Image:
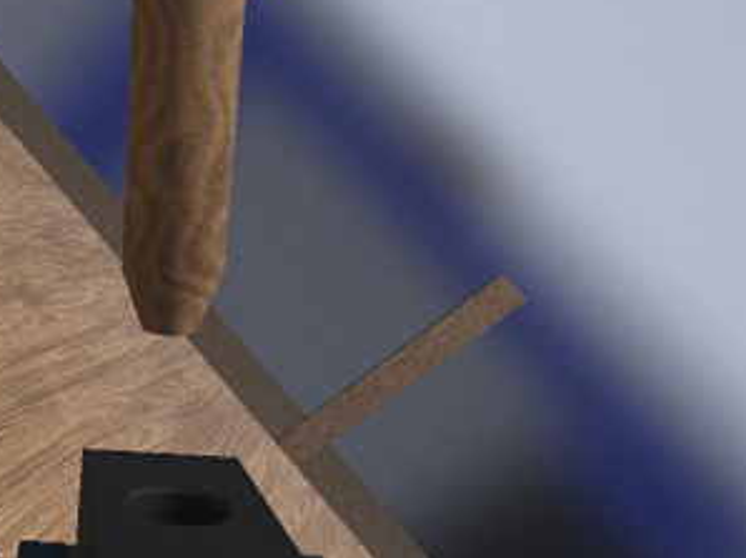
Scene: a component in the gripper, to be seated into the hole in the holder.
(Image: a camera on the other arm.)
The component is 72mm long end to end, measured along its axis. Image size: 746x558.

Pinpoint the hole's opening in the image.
[177, 504]
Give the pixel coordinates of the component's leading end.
[168, 329]
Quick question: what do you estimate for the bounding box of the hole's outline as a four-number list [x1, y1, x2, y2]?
[129, 487, 227, 523]
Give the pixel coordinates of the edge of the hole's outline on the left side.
[129, 499]
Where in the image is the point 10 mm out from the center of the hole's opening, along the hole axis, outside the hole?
[183, 444]
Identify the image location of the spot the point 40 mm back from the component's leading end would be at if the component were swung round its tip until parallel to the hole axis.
[194, 50]
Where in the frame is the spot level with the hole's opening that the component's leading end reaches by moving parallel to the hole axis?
[153, 502]
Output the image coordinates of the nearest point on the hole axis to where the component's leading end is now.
[195, 331]
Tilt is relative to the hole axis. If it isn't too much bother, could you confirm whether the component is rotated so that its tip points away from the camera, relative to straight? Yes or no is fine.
Yes
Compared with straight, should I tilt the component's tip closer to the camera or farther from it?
Closer to the camera.
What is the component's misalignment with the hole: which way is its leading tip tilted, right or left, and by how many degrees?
Right, 1.7 degrees
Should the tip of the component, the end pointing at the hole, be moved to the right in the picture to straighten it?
No
